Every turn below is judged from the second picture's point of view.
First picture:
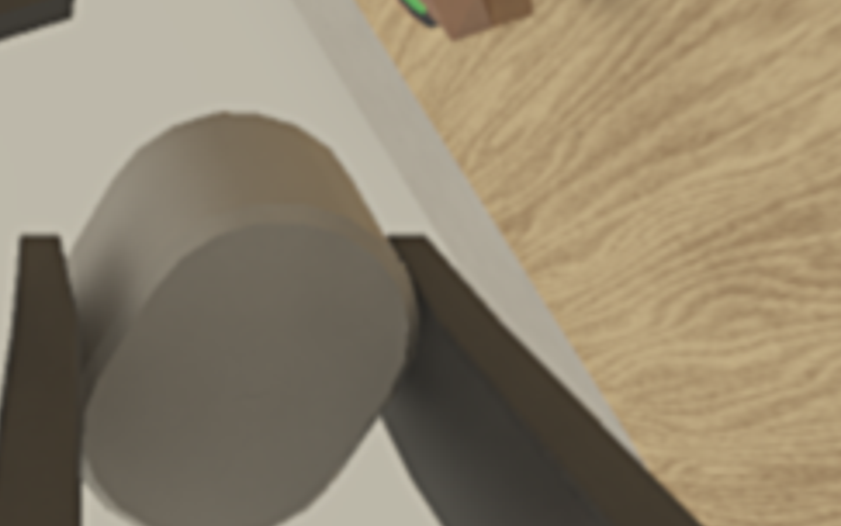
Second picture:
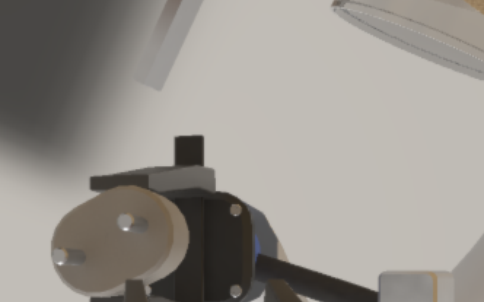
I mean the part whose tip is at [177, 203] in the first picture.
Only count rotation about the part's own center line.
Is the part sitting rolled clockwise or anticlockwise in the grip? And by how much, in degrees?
Anticlockwise, 26 deg
